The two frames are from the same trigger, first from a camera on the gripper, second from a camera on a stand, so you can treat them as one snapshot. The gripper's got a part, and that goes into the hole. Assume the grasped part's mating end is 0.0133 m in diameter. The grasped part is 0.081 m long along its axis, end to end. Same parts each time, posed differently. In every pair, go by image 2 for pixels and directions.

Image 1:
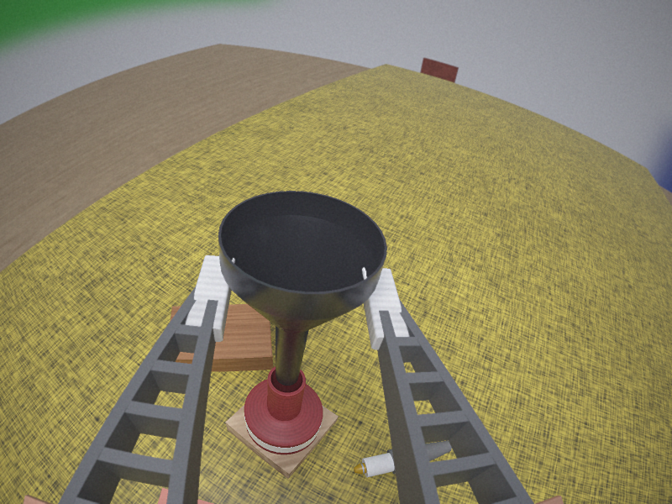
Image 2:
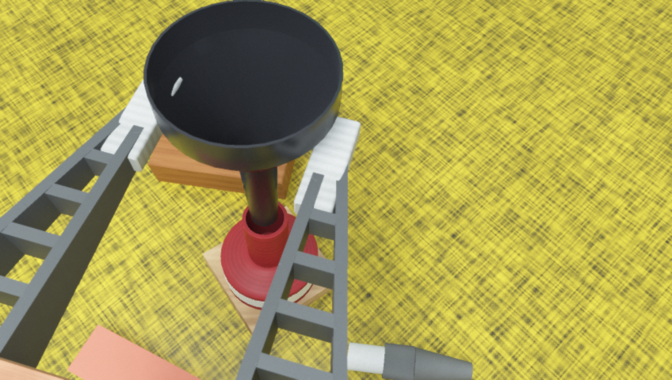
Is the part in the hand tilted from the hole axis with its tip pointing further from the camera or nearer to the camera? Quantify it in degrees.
0.0°

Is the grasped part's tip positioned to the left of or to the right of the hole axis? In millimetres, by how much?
0 mm
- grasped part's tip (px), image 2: [264, 214]
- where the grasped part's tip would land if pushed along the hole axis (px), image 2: [264, 217]

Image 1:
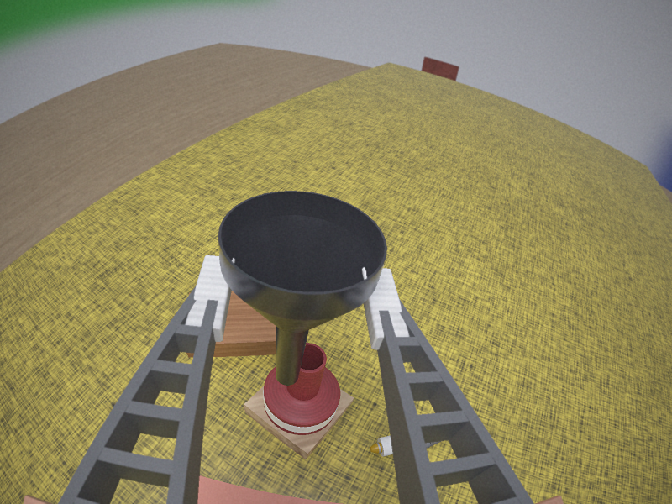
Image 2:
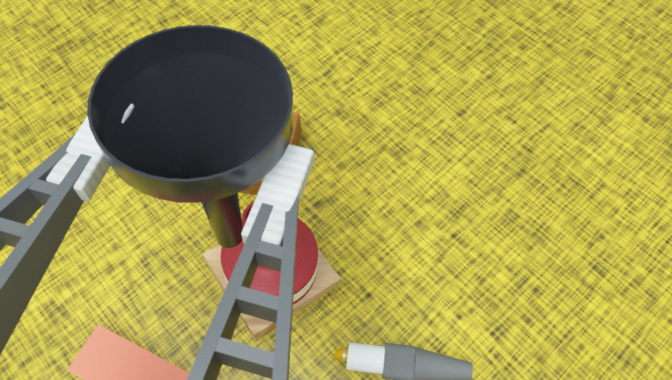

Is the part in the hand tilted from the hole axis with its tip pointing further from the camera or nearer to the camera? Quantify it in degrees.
0.0°

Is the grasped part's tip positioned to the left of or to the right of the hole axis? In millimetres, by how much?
15 mm left
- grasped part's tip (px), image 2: [229, 235]
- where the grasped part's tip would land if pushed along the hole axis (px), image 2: [229, 235]

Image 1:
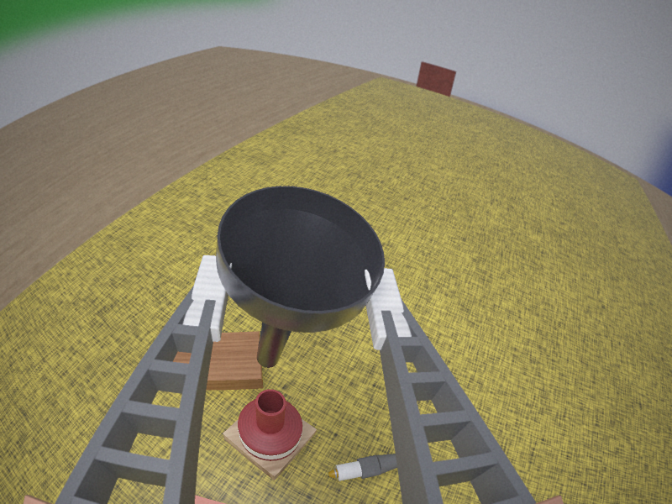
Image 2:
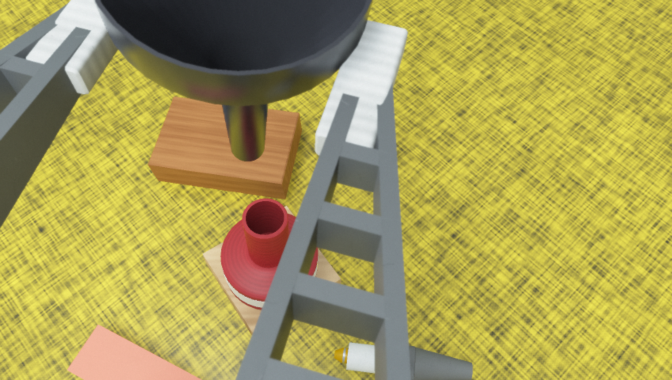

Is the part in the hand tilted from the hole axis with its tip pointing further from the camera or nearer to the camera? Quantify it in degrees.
10.5° further

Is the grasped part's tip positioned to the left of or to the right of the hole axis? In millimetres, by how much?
2 mm left
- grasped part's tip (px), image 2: [247, 146]
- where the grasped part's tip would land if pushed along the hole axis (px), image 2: [258, 218]

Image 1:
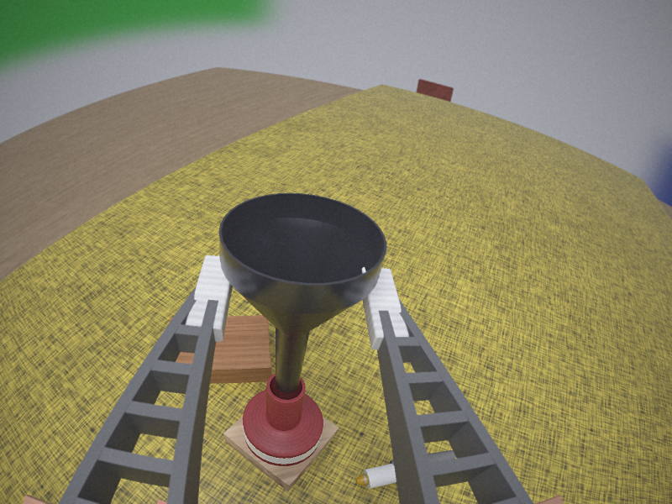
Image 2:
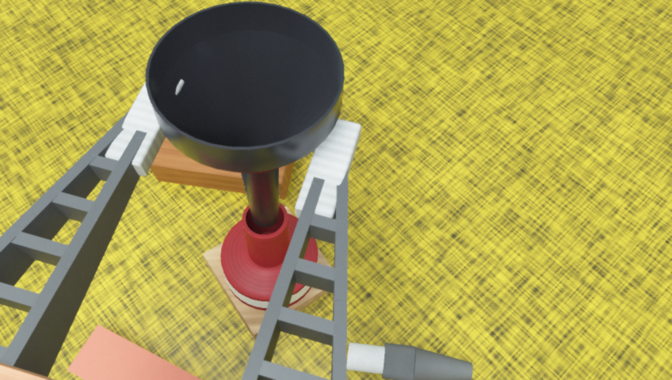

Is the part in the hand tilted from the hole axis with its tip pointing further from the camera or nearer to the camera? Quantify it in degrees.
0.0°

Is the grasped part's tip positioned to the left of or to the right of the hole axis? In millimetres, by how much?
0 mm
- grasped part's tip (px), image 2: [265, 215]
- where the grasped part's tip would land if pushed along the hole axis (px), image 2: [266, 217]
